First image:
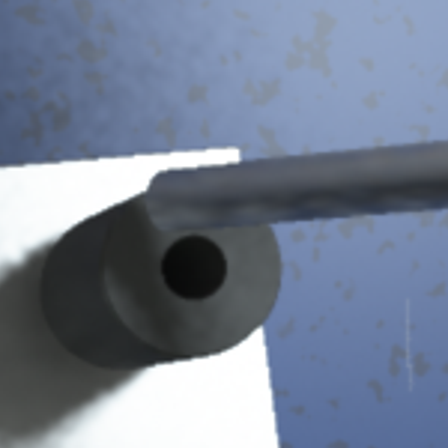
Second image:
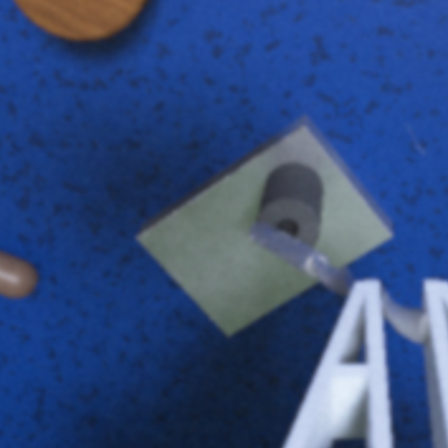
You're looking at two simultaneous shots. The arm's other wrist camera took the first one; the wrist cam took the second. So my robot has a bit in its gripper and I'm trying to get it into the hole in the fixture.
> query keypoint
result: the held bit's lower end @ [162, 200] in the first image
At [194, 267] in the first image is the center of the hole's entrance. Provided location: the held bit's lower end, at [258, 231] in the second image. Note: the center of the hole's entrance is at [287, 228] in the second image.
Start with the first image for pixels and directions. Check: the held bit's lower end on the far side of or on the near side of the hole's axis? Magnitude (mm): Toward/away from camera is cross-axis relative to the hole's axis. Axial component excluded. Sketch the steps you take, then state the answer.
The first image: leading end at [162, 200], hole at [194, 267]
The second image: leading end at [258, 231], hole at [287, 228]
Let g be the gap along the axis, d the offset away from the first image's camera, and s the offset downward in the first image
s ≈ -6.9 mm
In the first image it looks -0.9 mm out along the axis: 0.31 g + 0.95 d + 0.07 s = -0.9
In the second image it looks 1.9 mm out along the axis: 0.5 g - 0.74 d + 0.44 s = 1.9
Solving: g = 6.2 mm, d = -2.5 mm
Answer: near side, 2.5 mm
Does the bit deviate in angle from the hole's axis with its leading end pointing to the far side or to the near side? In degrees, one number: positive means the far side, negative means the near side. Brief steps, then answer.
Leading end at [162, 200]
20 mm back along its center line: [346, 183]
If it were straight, that would be at [236, 168]
The difference has a component of 111.9 px to the far side
At about 11.4 px/mm, that's 111.9 / 11.4 = 9.8 mm
Its tail end leans asin(9.8 / 20) = 29° that way, so its leading end points to the near side
Answer: -29
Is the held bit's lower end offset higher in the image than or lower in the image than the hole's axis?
higher
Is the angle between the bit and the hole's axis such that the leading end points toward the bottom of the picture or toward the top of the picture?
up
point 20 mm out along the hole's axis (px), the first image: [268, 245]
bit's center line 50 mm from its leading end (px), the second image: [350, 285]
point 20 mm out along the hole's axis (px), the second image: [281, 269]
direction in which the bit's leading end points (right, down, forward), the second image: [-0.46, -0.11, 0.88]
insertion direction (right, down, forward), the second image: [0.02, -0.38, 0.92]
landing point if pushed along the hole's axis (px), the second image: [261, 220]
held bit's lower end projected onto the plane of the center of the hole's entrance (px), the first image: [143, 209]
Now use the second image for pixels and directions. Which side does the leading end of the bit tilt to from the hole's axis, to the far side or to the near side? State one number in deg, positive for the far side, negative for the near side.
21
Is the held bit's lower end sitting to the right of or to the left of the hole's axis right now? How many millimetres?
left, 7.2 mm
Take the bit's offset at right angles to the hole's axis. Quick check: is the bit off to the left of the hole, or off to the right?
It's off to the left.
